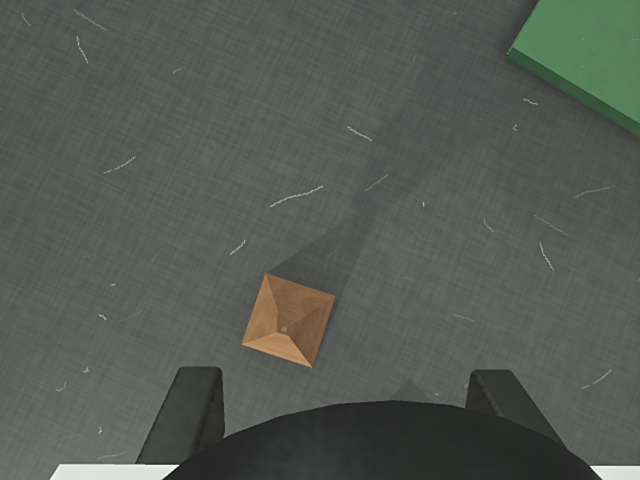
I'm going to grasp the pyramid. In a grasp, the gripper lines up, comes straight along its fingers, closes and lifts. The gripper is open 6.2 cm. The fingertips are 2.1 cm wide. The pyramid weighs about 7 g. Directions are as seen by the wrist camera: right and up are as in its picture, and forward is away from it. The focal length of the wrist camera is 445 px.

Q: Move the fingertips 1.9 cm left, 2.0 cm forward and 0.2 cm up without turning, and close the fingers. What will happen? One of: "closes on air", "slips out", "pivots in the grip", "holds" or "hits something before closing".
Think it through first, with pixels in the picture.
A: Open fingertips: [175, 368] and [379, 370]
Their height above the table: 3.8 cm
Way in: clear.
Between the pads: nothing. They close 0.4 cm short of it.
Answer: closes on air

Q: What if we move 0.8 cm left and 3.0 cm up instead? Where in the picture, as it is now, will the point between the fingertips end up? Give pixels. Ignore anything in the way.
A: [313, 282]

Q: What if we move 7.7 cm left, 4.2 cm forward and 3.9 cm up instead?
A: [119, 246]

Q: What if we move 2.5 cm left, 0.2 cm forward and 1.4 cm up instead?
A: [251, 343]

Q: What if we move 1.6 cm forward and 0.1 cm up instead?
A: [342, 374]
